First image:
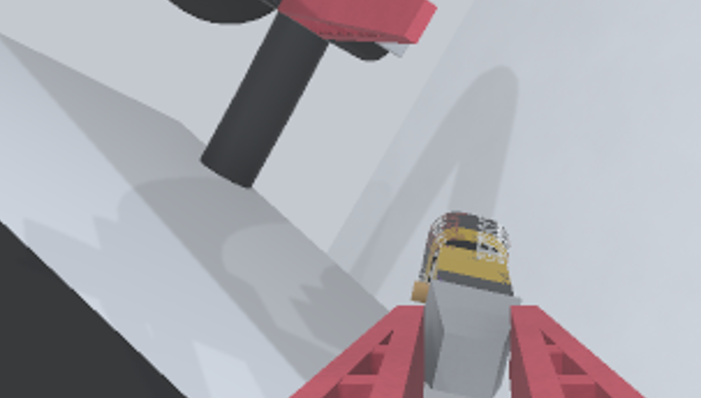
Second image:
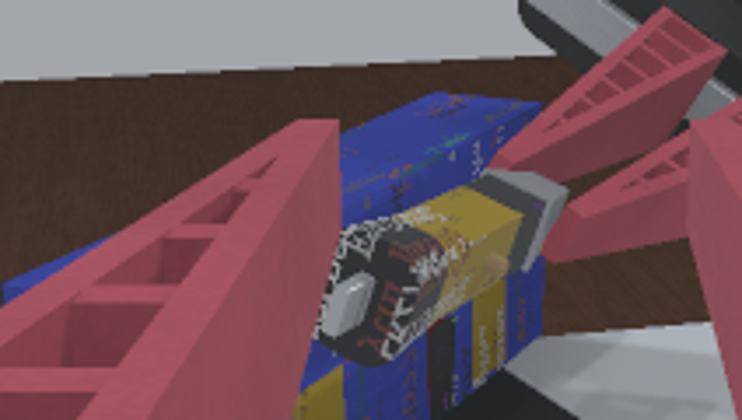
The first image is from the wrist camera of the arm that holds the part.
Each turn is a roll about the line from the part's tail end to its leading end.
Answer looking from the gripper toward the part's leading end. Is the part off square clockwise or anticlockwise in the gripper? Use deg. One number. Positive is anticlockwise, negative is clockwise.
-13
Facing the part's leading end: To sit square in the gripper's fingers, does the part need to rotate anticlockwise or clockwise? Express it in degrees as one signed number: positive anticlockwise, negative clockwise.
-13
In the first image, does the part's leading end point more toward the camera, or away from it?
Away
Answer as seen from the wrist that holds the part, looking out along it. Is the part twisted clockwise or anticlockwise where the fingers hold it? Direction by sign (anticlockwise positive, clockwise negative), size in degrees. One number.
-13
